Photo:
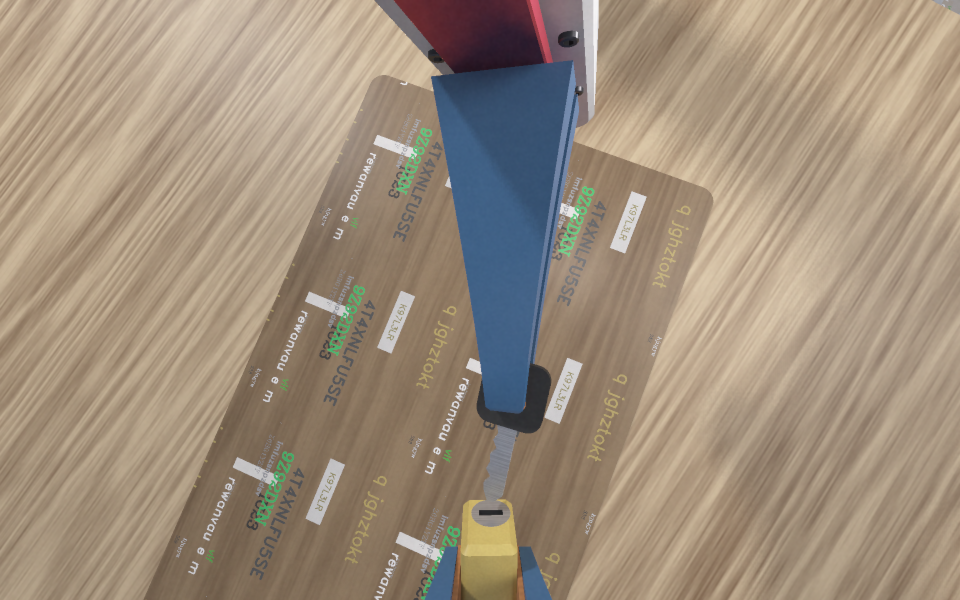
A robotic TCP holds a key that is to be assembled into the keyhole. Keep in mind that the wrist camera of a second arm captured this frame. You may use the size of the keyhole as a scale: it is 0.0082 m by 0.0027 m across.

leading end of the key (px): [490, 499]
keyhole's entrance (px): [490, 512]
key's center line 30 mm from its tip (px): [508, 416]
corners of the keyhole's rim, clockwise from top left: [478, 510], [502, 509], [503, 515], [478, 515]
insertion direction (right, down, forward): [0.00, 0.99, 0.16]
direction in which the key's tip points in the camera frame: [-0.20, 0.97, 0.11]
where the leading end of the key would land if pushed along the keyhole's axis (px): [490, 512]

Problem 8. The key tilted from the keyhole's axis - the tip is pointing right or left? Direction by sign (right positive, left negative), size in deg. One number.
-11

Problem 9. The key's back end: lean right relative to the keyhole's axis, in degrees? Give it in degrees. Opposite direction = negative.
11

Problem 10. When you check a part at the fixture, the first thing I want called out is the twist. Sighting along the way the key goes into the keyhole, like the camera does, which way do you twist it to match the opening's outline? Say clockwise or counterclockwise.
counterclockwise

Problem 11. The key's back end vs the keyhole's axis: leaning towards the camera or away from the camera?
away
